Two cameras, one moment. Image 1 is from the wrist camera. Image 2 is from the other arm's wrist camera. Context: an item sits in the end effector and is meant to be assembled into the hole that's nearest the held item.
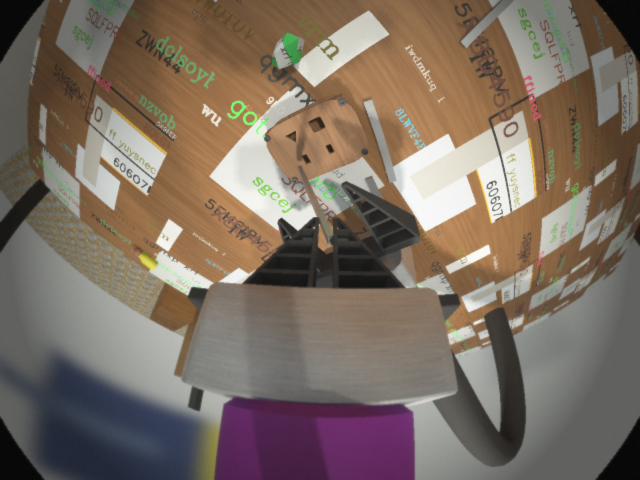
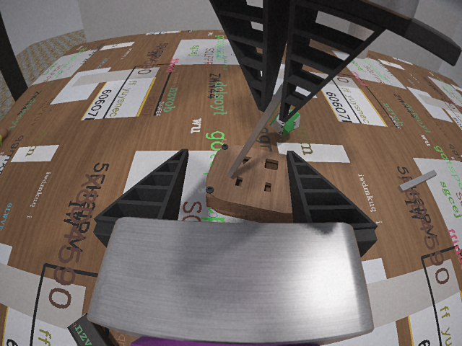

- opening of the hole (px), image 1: (306, 159)
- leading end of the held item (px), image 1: (300, 169)
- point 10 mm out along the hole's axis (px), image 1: (305, 164)
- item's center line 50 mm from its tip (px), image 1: (315, 205)
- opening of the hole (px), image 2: (239, 181)
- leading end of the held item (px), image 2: (231, 172)
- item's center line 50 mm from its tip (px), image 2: (259, 127)
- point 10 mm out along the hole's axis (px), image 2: (240, 172)
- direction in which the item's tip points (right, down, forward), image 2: [-0.28, 0.45, 0.85]
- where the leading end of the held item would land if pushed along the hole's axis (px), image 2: (231, 181)
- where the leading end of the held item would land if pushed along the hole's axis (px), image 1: (301, 163)

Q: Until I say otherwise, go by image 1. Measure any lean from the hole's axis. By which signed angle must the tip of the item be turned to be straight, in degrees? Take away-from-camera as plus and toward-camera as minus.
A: -5°

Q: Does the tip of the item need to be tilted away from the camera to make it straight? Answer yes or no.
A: no

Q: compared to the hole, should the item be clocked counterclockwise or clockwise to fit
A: counterclockwise

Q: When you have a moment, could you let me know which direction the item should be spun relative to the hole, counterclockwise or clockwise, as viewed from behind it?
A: Counterclockwise

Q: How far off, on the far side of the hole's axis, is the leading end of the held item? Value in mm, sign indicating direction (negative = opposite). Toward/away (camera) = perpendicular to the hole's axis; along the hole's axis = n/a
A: +4.9

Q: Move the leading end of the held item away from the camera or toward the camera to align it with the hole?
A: toward

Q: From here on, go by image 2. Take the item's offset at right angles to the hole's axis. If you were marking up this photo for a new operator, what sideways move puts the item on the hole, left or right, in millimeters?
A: Right, 5.6 mm

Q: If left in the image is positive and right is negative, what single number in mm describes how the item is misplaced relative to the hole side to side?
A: +5.6 mm

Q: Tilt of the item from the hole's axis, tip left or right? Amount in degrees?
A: left, 15°

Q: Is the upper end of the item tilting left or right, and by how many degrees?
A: Right, 15 degrees
